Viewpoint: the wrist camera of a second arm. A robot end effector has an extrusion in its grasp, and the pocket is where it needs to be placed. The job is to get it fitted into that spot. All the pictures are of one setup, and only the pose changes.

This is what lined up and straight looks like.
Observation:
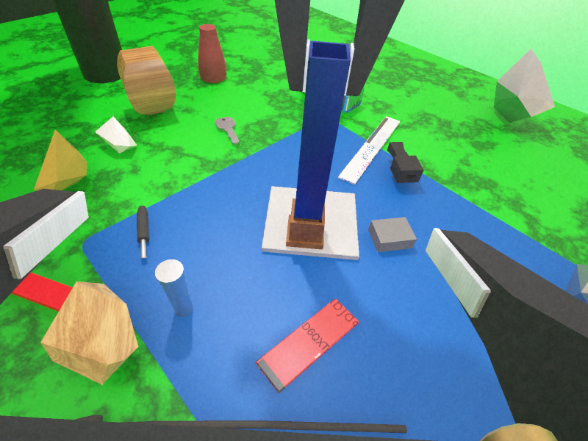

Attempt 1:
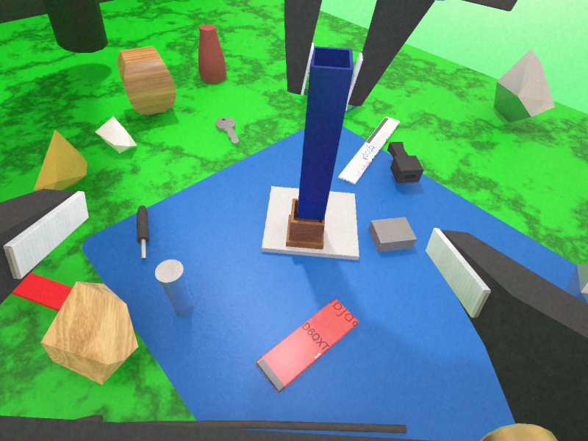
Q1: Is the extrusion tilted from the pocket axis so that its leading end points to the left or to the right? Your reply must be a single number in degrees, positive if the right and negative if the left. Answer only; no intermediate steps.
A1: 0.1
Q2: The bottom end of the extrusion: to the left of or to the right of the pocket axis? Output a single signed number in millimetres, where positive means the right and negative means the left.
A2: 2
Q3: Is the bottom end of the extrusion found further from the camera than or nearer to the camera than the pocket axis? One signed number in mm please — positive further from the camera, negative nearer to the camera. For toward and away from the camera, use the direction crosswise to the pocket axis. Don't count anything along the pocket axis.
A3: 1
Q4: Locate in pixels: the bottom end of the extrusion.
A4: (311, 208)
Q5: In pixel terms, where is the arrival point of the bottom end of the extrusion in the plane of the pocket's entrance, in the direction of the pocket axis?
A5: (310, 210)

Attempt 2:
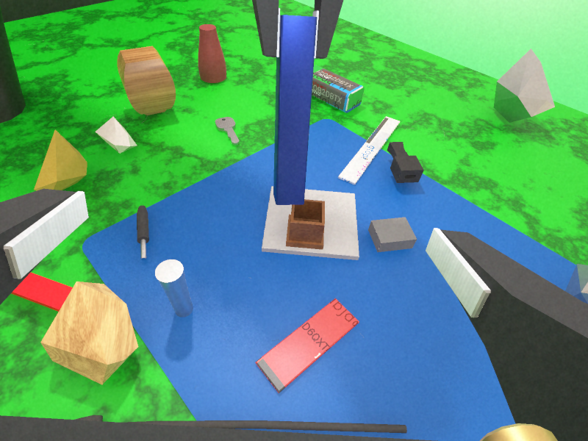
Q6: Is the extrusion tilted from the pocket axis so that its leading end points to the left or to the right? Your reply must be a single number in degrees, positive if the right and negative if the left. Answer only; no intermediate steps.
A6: 2.0
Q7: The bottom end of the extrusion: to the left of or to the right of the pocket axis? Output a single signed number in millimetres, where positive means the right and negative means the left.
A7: -15
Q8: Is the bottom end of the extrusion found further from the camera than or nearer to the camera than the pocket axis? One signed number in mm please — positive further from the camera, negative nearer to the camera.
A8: 1
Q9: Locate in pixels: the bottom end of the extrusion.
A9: (288, 198)
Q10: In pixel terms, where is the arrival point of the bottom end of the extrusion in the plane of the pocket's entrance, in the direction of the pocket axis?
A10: (287, 208)

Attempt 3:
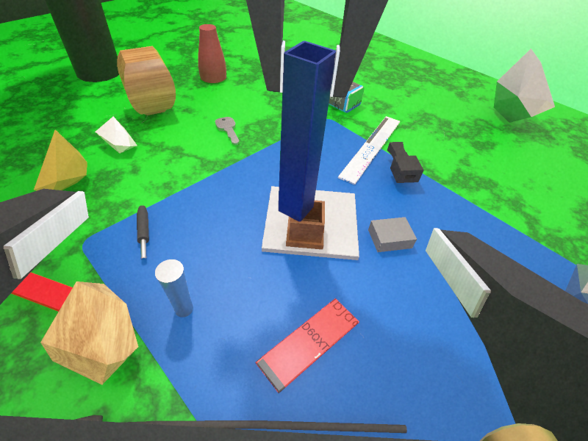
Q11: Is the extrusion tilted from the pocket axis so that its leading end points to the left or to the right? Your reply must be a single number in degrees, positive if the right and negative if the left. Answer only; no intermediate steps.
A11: 0.0
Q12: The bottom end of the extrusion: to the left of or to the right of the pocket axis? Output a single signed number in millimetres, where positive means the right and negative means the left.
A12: -9
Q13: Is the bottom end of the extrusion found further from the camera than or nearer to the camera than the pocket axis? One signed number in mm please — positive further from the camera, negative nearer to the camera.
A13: 1
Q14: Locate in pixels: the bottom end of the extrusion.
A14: (295, 208)
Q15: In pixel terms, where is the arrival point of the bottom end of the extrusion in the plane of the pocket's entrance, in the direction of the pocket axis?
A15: (295, 208)

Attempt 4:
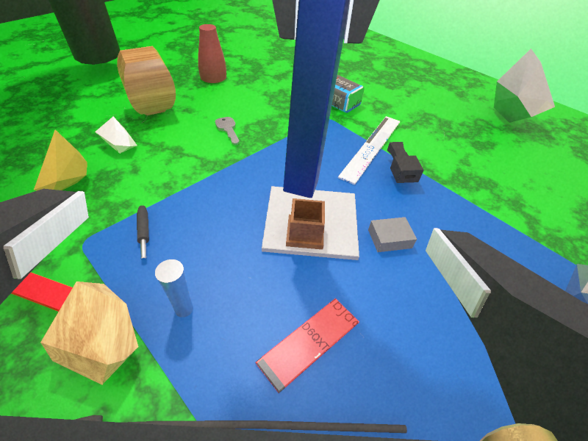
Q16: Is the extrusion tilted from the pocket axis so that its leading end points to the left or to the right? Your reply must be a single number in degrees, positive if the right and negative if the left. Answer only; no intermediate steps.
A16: -1.3
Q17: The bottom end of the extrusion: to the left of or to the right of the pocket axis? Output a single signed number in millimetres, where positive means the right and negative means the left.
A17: -7
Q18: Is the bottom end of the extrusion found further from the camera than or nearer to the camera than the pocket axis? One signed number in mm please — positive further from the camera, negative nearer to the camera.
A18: -5
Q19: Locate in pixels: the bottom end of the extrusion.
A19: (300, 185)
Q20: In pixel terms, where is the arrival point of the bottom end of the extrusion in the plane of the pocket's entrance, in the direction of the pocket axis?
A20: (298, 214)

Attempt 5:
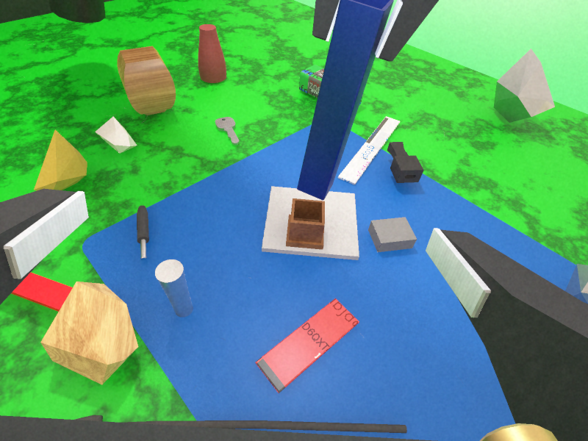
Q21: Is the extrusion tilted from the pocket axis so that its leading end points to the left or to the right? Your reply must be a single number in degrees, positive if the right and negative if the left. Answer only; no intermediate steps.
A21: -5.7
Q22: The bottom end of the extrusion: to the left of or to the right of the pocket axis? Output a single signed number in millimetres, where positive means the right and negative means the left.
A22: 3
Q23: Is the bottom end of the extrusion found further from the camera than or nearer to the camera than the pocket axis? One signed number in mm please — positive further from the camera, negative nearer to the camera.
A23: 0
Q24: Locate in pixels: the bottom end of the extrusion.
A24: (315, 186)
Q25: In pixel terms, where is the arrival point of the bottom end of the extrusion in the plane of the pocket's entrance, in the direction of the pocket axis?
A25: (311, 211)
